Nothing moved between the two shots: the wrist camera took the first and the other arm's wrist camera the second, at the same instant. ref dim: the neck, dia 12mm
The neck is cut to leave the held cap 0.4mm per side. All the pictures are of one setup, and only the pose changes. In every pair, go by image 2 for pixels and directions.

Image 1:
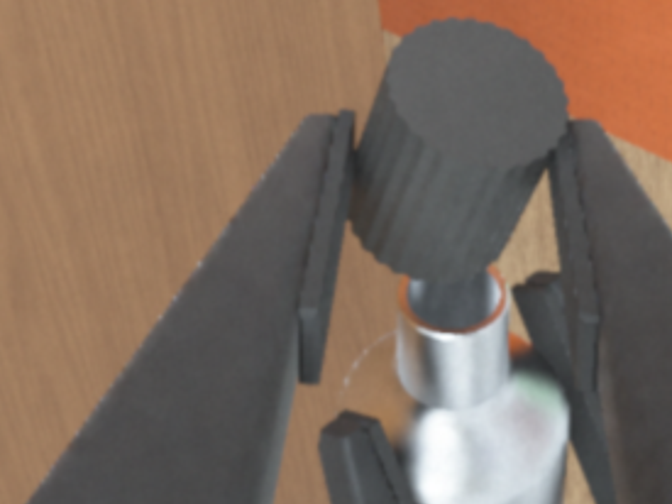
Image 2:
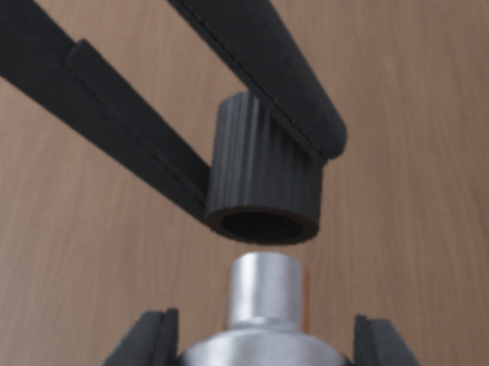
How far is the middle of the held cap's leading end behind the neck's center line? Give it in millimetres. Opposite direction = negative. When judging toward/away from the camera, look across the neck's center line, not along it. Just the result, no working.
3
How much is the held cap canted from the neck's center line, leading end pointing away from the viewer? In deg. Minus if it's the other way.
19
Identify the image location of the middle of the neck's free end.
(267, 276)
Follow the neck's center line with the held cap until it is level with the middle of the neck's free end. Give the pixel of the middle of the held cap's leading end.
(259, 286)
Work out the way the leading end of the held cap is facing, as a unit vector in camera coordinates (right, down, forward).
[-0.09, 0.92, -0.39]

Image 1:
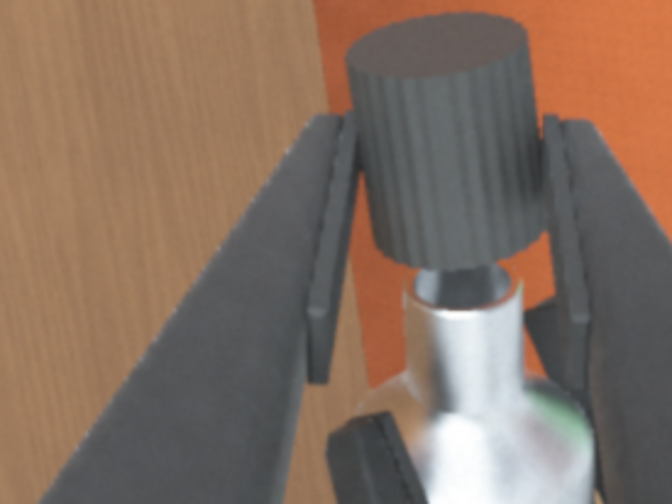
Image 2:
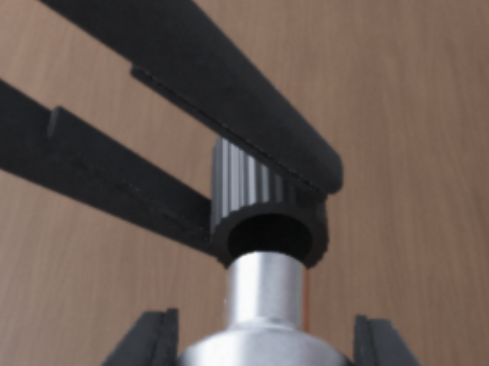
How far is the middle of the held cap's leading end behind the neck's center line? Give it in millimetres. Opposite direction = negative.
0
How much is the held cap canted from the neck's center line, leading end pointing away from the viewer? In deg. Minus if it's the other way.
-4
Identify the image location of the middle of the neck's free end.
(267, 276)
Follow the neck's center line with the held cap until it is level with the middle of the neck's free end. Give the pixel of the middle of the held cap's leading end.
(268, 276)
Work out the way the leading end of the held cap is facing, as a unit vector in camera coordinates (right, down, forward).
[0.02, 0.69, -0.72]

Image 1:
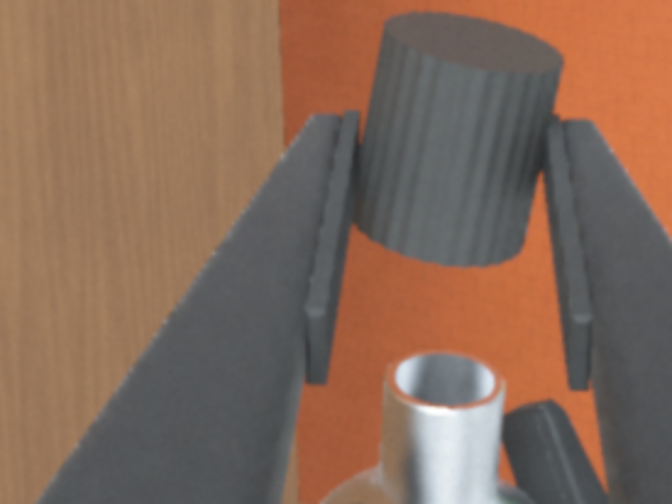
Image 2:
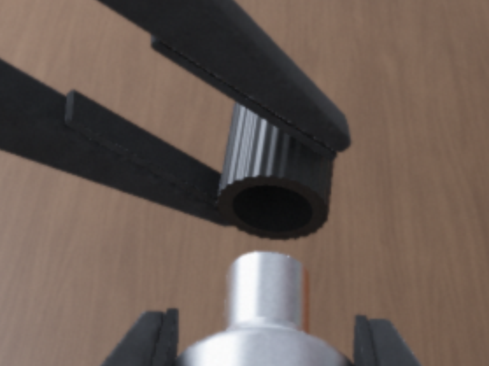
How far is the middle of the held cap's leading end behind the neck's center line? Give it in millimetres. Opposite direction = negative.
3
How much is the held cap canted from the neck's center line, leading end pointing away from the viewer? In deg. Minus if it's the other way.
5
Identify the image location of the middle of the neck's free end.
(267, 276)
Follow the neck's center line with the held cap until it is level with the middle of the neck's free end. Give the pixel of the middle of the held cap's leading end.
(269, 288)
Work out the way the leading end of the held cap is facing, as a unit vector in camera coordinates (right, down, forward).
[-0.12, 0.80, -0.59]

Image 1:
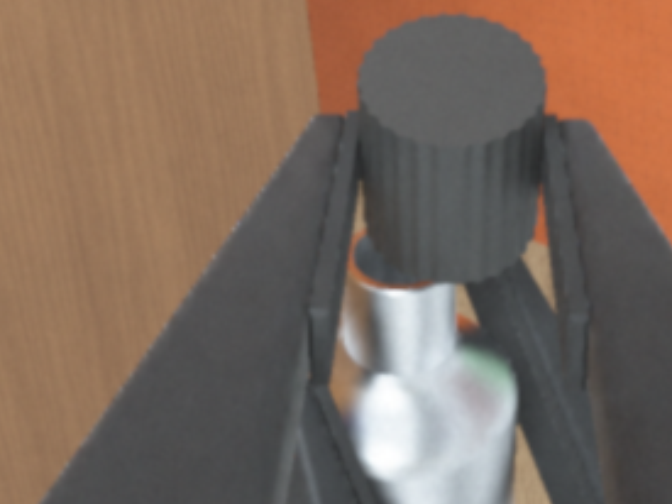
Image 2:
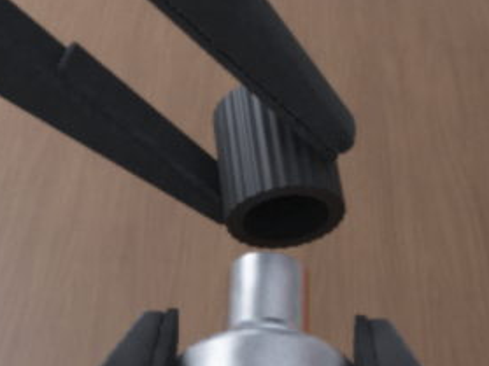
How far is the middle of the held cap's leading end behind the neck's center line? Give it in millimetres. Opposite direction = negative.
-5
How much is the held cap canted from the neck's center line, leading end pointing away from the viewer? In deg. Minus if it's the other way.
8
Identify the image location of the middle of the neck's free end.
(267, 276)
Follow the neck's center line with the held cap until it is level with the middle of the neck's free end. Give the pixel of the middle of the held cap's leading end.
(285, 255)
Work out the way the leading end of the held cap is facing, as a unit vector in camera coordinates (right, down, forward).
[0.12, 0.83, -0.54]

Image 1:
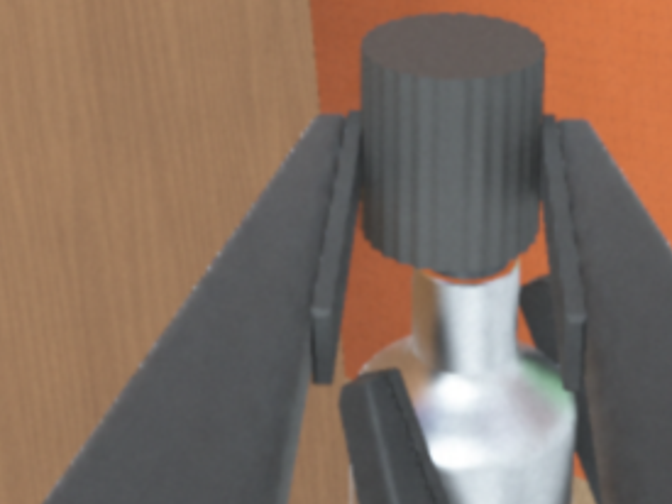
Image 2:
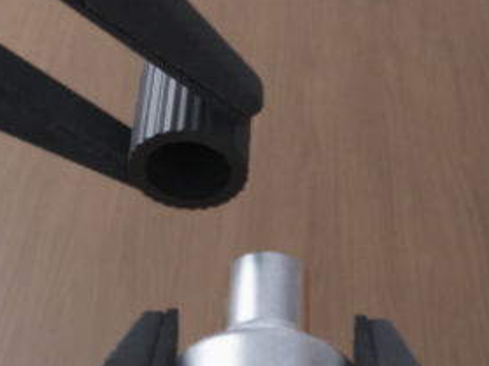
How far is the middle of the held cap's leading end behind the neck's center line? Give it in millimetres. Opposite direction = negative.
-8
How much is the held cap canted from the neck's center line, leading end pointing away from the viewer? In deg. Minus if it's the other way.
0
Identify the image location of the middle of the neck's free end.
(267, 276)
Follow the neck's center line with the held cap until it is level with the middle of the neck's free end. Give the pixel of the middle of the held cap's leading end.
(181, 235)
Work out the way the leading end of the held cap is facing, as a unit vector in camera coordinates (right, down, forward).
[-0.03, 0.75, -0.66]
